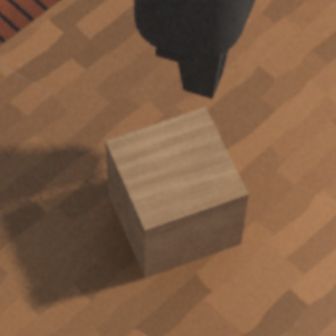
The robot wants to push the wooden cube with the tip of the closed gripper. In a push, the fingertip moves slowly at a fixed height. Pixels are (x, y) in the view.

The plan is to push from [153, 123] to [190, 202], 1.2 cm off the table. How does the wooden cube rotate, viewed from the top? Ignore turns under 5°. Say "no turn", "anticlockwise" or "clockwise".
clockwise
